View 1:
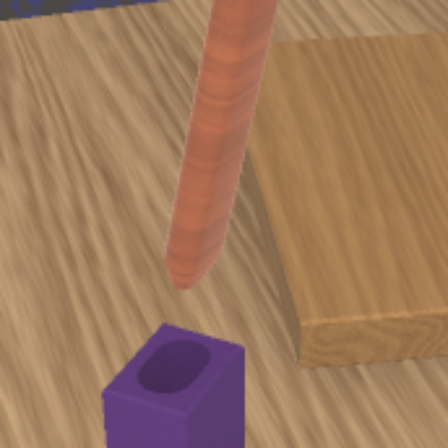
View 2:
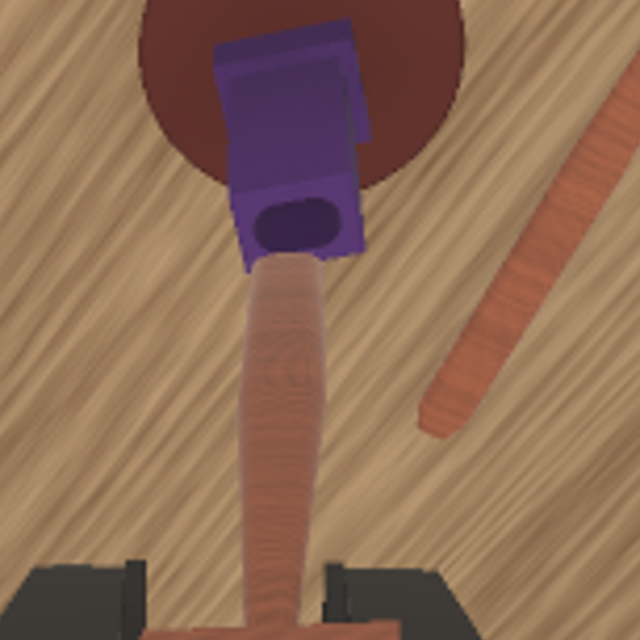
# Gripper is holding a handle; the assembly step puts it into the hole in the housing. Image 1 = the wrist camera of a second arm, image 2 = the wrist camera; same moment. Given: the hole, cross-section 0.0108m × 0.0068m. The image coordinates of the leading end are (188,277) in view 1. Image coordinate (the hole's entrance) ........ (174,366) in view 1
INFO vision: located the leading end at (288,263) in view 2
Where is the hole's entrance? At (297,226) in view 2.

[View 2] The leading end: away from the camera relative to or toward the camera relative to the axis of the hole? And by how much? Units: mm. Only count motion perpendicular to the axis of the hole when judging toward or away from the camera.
Toward, 1.5 mm
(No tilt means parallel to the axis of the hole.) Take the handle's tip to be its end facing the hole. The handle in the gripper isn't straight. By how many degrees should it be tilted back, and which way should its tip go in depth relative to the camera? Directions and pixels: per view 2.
12°, tip toward the camera
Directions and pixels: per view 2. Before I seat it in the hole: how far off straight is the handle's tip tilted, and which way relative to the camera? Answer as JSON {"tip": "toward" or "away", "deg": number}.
{"tip": "away", "deg": 12}
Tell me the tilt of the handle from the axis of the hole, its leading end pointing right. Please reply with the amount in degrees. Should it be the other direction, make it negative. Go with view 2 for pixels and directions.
+1
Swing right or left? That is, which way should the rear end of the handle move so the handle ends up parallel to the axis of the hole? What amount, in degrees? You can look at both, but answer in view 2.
Right, 1°
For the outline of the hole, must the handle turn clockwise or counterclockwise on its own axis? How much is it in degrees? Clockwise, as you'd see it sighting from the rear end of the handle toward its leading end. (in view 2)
Counterclockwise, 8°
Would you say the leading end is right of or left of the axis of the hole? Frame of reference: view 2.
Left
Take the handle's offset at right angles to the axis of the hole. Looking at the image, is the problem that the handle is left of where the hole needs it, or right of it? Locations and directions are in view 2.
It's left of it.
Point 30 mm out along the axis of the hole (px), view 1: (164,137)
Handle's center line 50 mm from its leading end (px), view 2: (281,409)
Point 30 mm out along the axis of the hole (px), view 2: (302,352)
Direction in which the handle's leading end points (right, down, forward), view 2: [0.07, -0.35, 0.93]
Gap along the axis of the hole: 12.3 mm
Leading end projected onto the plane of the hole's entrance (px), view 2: (286,215)
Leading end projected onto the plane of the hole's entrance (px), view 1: (191,365)
